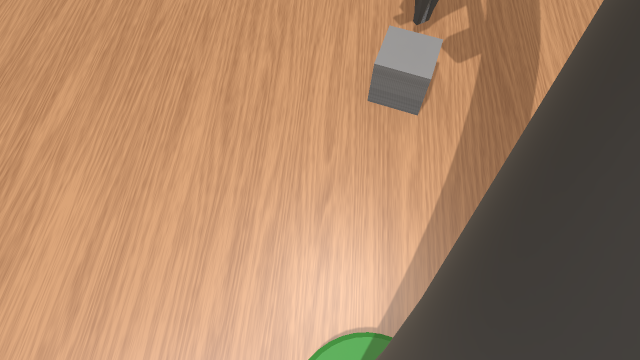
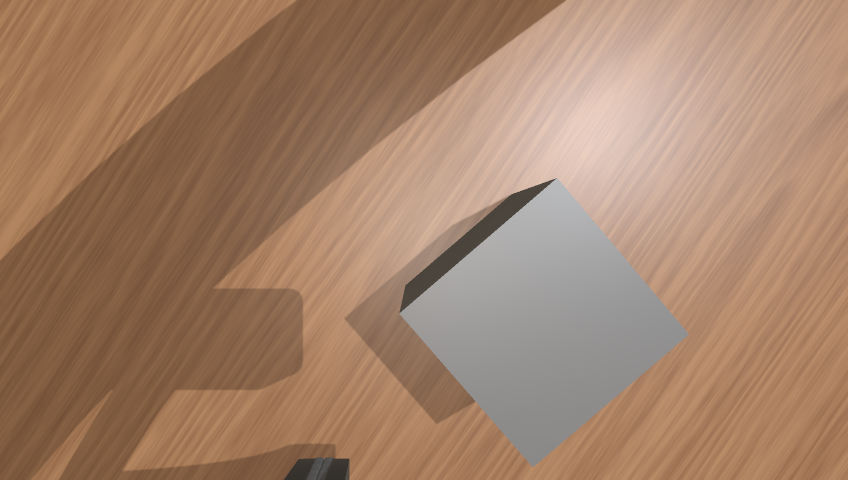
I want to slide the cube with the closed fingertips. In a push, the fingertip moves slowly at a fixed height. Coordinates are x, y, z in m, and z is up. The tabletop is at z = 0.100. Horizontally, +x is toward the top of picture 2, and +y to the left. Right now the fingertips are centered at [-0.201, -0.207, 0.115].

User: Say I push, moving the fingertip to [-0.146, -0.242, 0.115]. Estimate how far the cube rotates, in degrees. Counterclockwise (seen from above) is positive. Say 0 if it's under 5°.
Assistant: -37

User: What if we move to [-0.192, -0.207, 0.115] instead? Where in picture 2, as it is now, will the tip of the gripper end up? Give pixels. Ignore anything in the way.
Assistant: [324, 434]

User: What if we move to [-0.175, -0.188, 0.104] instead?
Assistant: [268, 363]

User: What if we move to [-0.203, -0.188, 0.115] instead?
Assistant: [259, 472]

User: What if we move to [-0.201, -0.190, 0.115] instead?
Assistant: [266, 466]
